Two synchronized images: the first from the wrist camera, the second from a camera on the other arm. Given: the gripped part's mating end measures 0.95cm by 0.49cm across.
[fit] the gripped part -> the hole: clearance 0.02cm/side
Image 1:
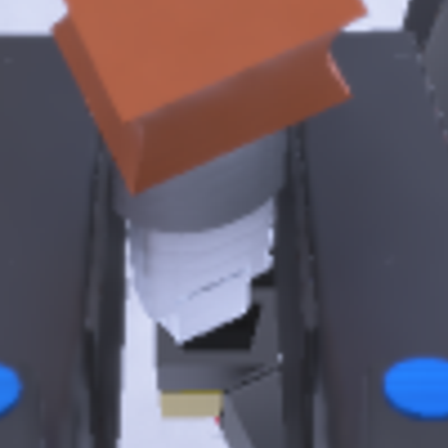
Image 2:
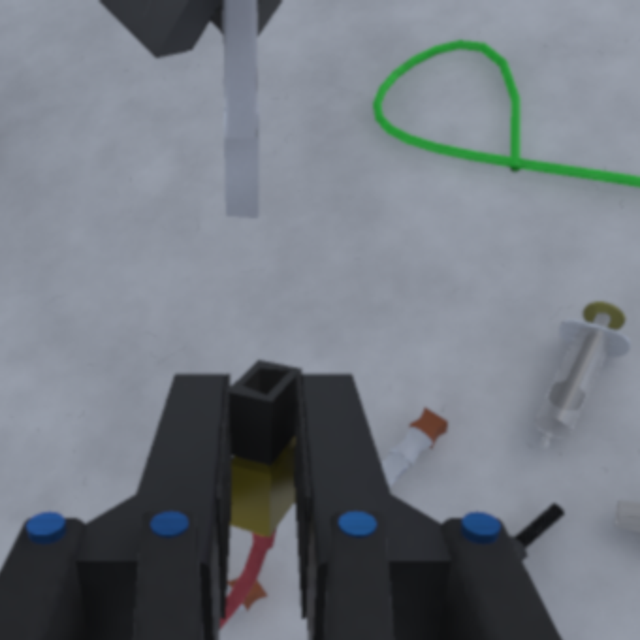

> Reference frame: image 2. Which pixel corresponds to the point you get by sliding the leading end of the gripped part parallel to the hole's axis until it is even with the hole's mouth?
[243, 370]

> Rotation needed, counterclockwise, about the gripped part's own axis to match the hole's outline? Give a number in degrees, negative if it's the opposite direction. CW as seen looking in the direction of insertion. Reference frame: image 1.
-24.9

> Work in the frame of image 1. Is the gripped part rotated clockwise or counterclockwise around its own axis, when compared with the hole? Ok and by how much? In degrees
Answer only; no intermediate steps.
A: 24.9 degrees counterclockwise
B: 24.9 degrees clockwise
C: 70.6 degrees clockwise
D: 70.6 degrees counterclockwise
A

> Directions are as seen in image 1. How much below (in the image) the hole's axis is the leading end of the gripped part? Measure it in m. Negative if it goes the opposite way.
0.005

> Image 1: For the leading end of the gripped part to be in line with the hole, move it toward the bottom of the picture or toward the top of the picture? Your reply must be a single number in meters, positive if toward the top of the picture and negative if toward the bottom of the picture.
0.005

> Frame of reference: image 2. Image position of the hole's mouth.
[264, 379]

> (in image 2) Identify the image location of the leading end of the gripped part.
[242, 209]

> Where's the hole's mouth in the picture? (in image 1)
[216, 327]

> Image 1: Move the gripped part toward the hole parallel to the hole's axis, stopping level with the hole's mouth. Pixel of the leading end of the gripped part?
[202, 371]

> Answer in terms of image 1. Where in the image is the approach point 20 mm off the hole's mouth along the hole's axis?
[217, 277]

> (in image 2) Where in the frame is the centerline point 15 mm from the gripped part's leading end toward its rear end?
[241, 104]

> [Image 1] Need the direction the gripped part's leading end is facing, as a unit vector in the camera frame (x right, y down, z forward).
[0.01, 0.32, 0.95]

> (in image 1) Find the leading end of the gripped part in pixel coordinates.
[201, 305]

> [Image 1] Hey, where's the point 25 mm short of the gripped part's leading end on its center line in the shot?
[201, 224]

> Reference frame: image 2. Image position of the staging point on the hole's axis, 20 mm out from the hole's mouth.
[265, 265]

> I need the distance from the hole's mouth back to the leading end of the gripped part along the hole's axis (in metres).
0.028
